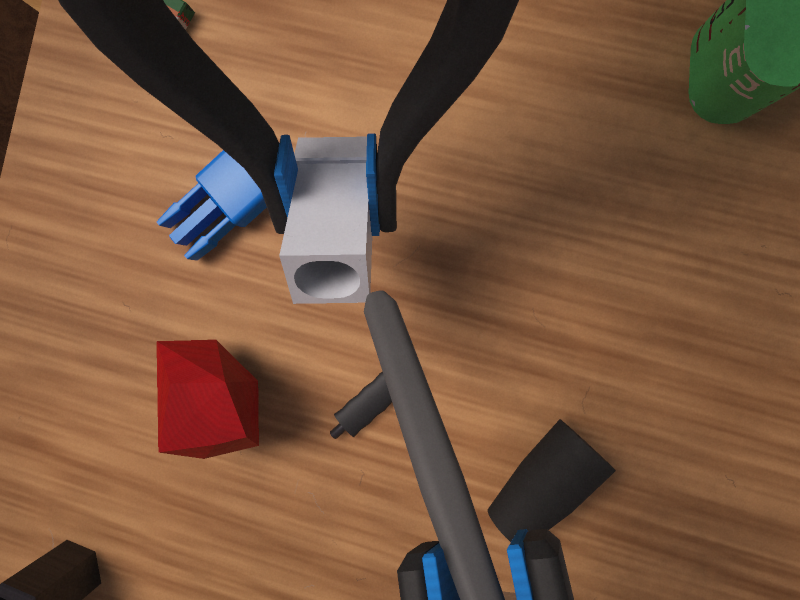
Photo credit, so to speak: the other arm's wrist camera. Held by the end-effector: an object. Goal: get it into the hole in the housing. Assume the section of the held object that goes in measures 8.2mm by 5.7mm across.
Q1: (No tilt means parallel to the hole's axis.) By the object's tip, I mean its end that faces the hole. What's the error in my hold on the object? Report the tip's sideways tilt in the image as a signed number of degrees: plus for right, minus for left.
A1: -15°

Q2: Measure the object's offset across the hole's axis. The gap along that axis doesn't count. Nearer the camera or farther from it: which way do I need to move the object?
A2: Nearer the camera.

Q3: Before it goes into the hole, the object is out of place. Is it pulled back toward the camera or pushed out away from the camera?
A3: Pushed out

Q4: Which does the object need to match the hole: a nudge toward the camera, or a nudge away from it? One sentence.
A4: It needs a nudge toward the camera.

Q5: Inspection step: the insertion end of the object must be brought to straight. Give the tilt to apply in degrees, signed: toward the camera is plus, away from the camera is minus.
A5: 3°

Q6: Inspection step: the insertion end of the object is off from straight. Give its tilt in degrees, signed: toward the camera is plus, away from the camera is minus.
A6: -3°

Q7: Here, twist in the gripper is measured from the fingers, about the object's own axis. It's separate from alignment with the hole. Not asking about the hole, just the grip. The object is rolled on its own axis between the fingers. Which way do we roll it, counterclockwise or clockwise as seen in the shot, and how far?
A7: Counterclockwise, 22°

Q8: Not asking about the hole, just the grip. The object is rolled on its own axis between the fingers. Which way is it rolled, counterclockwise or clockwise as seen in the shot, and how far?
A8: Clockwise, 22°

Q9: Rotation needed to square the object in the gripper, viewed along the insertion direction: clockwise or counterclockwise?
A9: Counterclockwise

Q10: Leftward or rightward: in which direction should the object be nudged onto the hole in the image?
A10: Leftward

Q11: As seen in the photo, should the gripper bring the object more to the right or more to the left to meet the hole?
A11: It should bring it more to the left.
